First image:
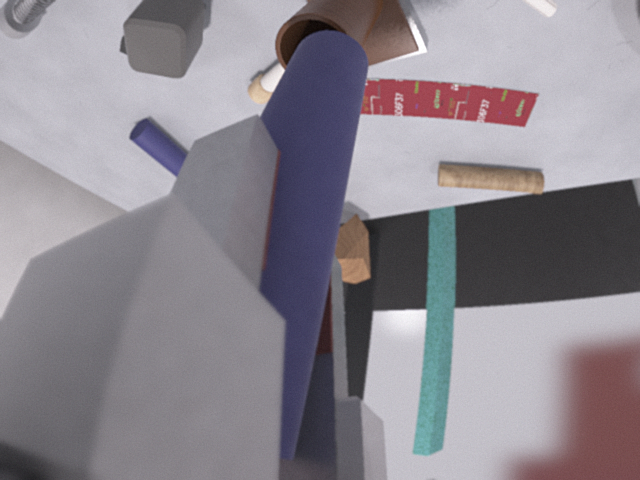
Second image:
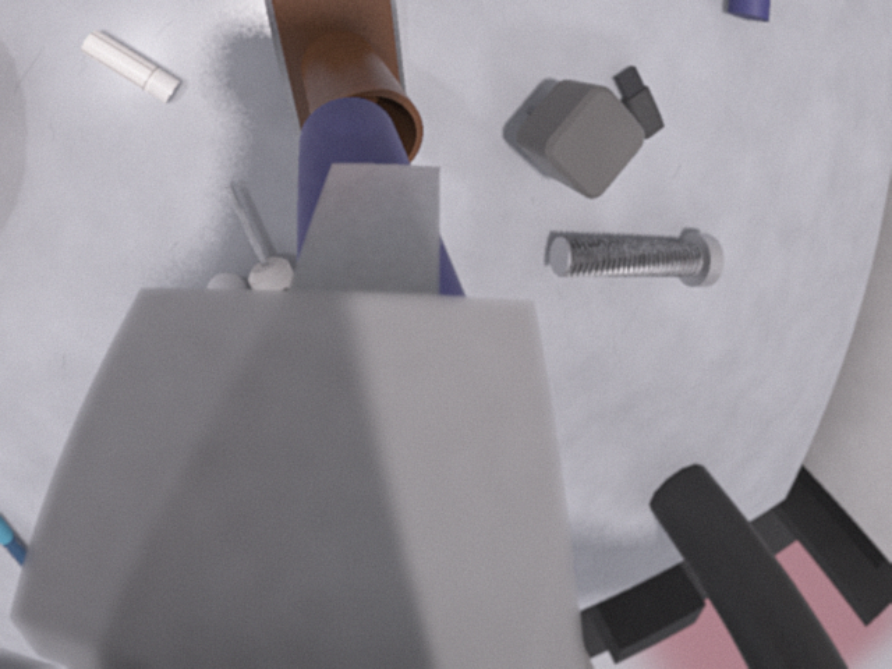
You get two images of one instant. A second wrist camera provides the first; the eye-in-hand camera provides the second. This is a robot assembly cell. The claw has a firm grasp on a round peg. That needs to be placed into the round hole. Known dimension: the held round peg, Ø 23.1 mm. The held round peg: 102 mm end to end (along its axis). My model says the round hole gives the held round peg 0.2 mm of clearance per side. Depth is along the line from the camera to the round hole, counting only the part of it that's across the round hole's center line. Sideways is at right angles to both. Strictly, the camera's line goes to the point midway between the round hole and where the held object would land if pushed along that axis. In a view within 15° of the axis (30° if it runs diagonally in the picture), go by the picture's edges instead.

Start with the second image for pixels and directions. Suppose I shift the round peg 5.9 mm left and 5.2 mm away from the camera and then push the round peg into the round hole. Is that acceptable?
No. That move goes the wrong way. Swing the round peg's back end 3° right and 5° away from the camera, pivoting on its tip. Move the round peg 5.9 mm right and 5.2 mm away from the camera. Then guide it straight in.

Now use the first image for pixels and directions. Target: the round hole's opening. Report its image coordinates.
[313, 51]

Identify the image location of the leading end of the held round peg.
[331, 64]

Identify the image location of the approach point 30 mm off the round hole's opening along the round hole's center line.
[281, 95]

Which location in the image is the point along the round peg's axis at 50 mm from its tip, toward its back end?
[292, 176]

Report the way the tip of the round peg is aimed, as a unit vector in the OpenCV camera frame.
[0.18, -0.81, 0.56]

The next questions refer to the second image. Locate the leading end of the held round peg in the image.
[347, 143]

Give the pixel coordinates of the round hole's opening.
[372, 138]

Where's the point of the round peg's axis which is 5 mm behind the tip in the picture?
[349, 151]

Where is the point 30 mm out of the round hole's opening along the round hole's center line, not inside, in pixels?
[399, 198]

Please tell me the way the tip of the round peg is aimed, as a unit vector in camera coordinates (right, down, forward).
[-0.23, -0.68, 0.69]

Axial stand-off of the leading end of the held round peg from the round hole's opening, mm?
7.5 mm

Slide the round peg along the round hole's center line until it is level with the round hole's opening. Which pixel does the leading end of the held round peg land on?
[343, 130]

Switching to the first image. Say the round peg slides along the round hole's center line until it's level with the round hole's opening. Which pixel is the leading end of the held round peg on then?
[336, 55]
